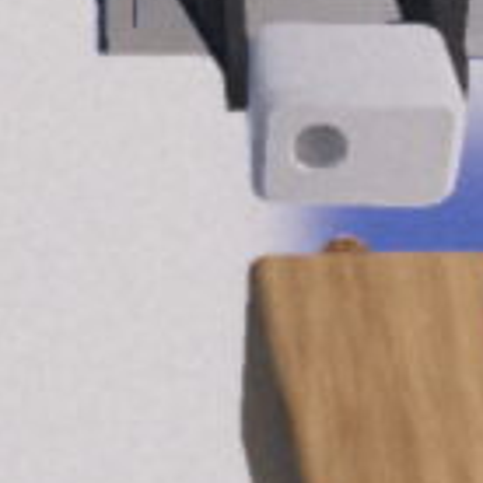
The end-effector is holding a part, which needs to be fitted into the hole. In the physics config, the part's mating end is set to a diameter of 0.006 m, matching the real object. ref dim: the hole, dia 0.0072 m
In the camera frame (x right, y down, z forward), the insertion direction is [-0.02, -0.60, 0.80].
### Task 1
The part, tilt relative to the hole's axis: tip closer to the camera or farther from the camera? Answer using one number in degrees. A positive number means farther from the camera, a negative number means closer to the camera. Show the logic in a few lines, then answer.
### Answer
Tip at (343, 255)
30 mm back along its center line: (386, 441)
If it were straight, that would be at (375, 443)
The difference has a component of 0.5 px closer to the camera
At about 7.33 px/mm, that's 0.5 / 7.33 = 0.1 mm
Its back end leans asin(0.1 / 30) = 0° that way
Final answer: 0
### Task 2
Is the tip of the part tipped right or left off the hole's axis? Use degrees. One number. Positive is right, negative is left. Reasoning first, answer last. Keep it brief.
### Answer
Tip at (343, 255)
30 mm back along its center line: (386, 441)
If it were straight, that would be at (375, 443)
The difference has a component of 11.4 px right
At about 10.46 px/mm, that's 11.4 / 10.46 = 1.1 mm
Its back end leans asin(1.1 / 30) = 2° that way, so its tip points left
Final answer: -2
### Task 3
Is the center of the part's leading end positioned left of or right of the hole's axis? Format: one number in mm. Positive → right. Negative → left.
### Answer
+0.8
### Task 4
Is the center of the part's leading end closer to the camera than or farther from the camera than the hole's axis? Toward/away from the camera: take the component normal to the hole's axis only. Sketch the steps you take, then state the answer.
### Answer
Tip at (343, 255), hole at (318, 148)
Gap along the axis ≈ 29.3 mm
Pushed straight in, it lands at (320, 122)
Its miss has a component of 25.6 px closer to the camera
Scale that way ≈ 6.34 px/mm
Offset = 25.6 / 6.34 = 4.0 mm
Final answer: closer
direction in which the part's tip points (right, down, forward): [-0.05, -0.59, 0.80]
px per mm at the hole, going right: 7.5
